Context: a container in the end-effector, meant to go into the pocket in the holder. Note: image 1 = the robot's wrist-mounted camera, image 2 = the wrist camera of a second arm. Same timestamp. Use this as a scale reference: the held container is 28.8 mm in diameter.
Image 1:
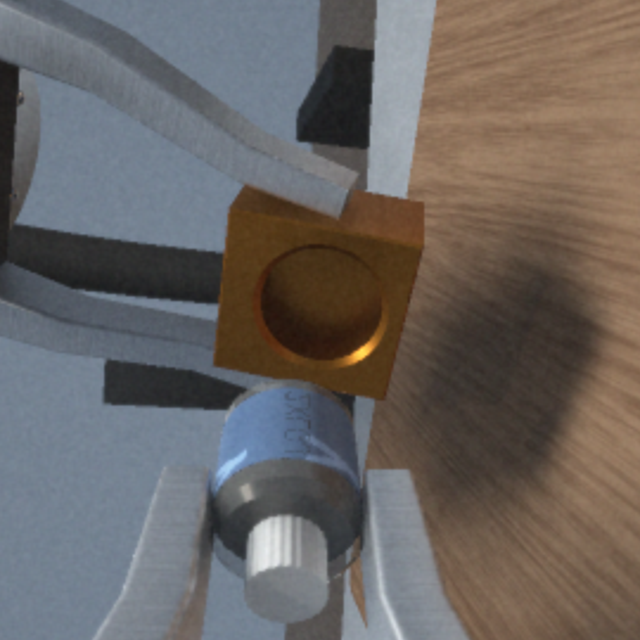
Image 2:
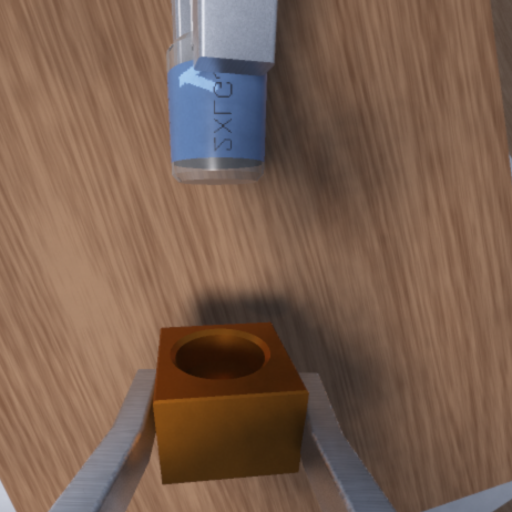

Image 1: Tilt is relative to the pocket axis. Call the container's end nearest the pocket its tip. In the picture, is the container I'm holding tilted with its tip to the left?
Yes

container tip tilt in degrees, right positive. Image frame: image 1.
-8
